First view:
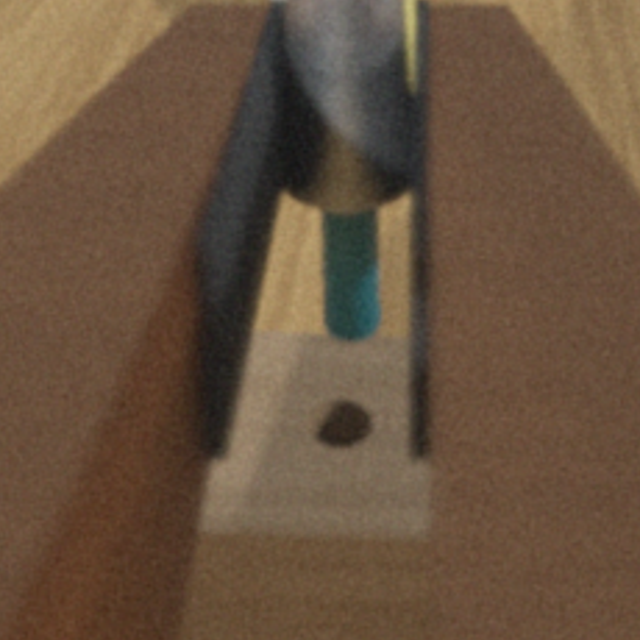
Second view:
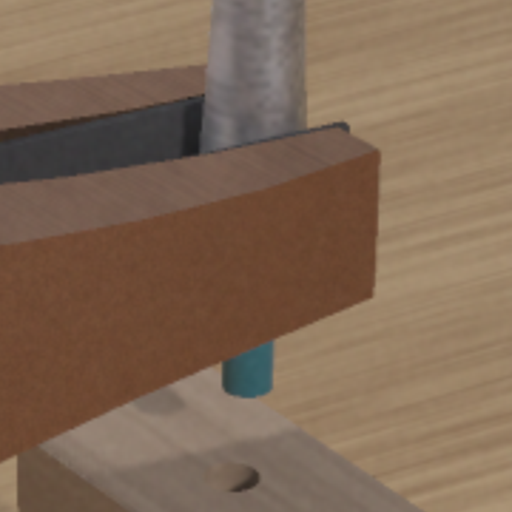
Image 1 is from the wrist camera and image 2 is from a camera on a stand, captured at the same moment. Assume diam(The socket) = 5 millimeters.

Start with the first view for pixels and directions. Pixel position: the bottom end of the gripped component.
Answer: (352, 324)
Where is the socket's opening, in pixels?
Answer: (340, 423)
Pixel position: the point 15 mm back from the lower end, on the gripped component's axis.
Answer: (348, 150)
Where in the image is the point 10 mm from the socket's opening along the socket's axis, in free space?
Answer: (347, 320)
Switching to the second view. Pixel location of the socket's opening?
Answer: (231, 477)
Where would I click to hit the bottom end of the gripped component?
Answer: (247, 388)
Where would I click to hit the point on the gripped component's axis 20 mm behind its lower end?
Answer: (253, 168)
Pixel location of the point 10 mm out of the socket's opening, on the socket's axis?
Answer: (233, 375)
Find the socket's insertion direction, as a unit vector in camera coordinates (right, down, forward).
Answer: [0.02, 0.86, 0.51]
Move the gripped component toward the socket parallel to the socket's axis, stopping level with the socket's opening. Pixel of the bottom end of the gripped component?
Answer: (245, 475)
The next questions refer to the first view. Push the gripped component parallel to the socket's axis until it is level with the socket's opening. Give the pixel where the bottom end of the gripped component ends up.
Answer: (346, 412)
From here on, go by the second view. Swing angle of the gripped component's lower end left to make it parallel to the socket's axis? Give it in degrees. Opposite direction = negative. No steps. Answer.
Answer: -1
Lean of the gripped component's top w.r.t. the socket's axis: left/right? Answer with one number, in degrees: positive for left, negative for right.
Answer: -1
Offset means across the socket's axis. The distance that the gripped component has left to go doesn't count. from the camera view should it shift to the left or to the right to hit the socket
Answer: to the left
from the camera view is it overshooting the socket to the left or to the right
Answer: to the right
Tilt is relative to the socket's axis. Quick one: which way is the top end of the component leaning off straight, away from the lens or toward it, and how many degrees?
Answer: Away from the lens, 5°
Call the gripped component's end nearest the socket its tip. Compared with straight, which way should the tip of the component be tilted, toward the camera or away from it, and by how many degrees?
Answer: Away from the camera, 5°
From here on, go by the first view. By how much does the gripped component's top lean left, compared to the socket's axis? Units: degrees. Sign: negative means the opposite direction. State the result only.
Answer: 4
